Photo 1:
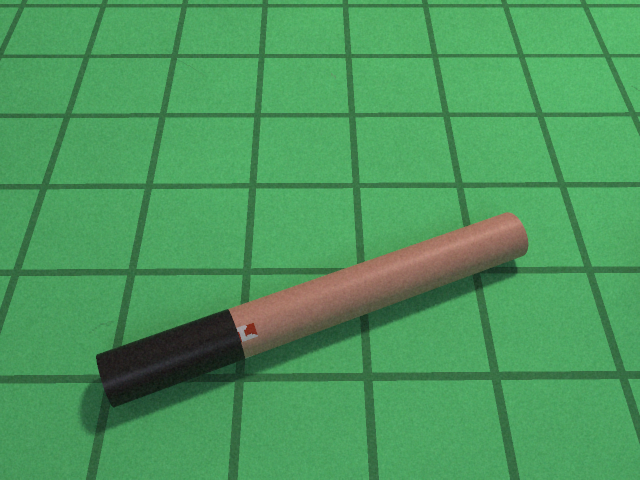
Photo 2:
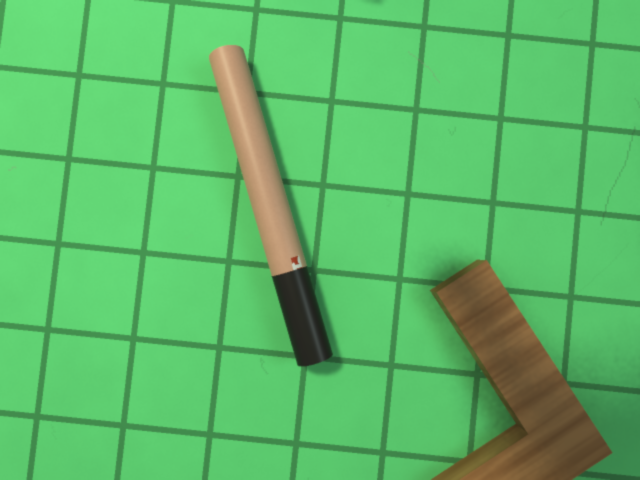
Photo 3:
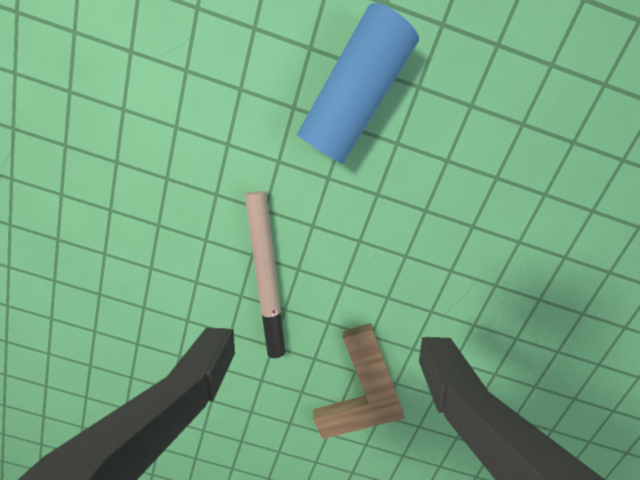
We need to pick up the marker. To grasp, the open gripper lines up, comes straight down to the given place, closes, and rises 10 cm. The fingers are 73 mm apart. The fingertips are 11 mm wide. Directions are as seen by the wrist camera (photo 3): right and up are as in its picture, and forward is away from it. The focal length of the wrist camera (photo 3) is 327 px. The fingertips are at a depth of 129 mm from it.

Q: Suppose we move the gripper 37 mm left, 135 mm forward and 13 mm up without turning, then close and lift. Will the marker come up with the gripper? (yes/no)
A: yes

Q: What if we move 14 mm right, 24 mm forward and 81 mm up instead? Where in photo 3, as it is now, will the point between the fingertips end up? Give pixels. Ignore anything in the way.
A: [355, 154]

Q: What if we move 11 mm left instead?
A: [298, 345]

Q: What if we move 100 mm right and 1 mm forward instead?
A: [578, 344]

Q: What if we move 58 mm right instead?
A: [473, 345]

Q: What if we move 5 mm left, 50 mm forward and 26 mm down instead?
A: [316, 363]

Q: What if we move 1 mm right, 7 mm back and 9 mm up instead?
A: [330, 326]

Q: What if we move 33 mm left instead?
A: [242, 344]

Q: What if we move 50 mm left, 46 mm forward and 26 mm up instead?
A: [232, 269]
